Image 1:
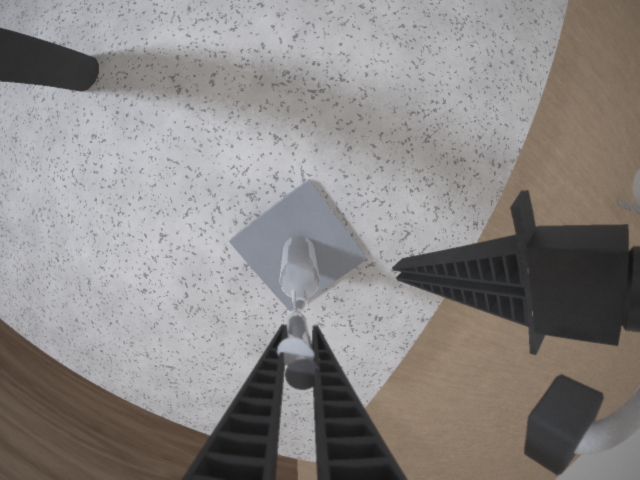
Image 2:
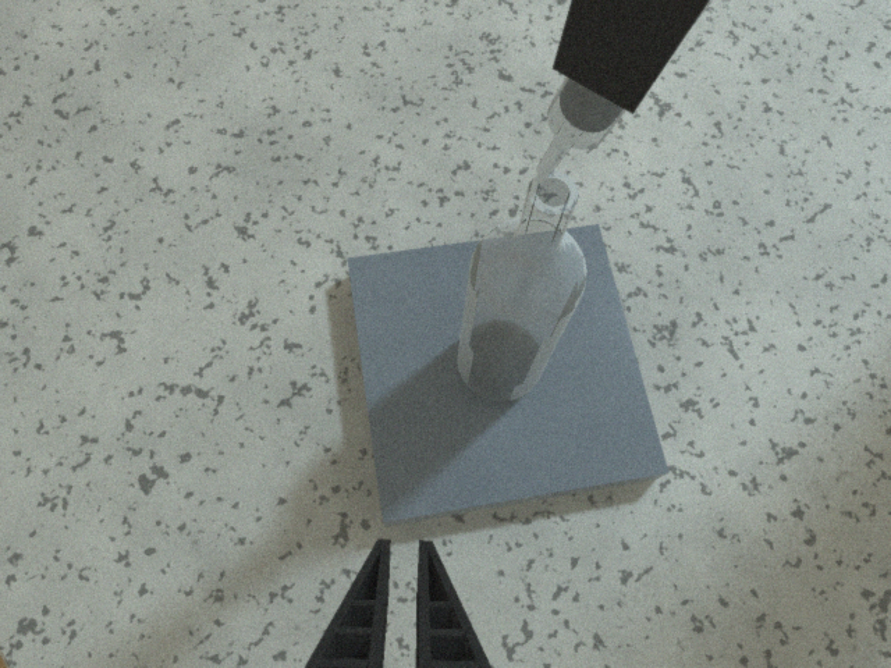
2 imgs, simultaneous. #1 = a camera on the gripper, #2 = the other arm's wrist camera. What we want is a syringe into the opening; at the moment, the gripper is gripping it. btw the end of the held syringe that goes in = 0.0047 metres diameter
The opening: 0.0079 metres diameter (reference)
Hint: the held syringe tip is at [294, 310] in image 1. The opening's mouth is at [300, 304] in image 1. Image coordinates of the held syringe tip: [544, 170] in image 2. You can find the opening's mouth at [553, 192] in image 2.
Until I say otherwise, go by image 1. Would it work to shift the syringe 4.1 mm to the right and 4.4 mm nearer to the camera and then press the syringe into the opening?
No. Swing the syringe's tail end 2.4 deg to the left and 11.1 deg further from the camera, pivoting on its tip. Then make that move, and push it straight in.
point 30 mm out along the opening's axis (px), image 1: [301, 327]
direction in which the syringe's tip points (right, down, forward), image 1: [-0.12, -0.10, 0.99]
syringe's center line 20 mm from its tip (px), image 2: [574, 125]
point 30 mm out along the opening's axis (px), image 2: [580, 106]
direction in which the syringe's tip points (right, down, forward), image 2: [-0.19, 0.23, 0.96]
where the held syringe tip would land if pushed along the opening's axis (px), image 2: [543, 171]
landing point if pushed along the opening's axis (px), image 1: [294, 310]
